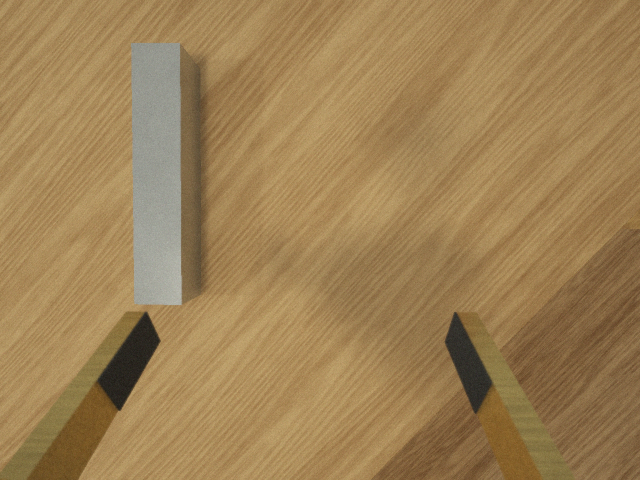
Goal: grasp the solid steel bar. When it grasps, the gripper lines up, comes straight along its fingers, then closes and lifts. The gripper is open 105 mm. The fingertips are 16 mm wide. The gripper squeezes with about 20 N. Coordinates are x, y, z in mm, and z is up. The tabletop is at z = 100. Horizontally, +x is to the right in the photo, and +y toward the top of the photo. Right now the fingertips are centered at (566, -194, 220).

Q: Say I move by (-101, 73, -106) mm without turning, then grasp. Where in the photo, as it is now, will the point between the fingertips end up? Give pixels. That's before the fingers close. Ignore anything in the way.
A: (171, 175)

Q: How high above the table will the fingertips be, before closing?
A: 14 mm

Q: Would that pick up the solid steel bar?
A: Yes

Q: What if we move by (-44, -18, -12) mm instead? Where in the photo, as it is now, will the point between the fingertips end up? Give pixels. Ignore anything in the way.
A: (194, 361)

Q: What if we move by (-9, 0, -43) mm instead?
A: (290, 297)
